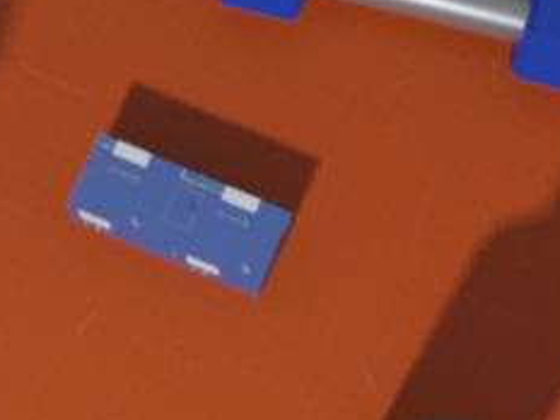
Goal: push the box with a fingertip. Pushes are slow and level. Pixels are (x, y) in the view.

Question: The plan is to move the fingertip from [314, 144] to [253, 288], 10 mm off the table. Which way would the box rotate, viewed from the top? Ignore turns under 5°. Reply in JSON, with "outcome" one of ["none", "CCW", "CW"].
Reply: {"outcome": "CW"}
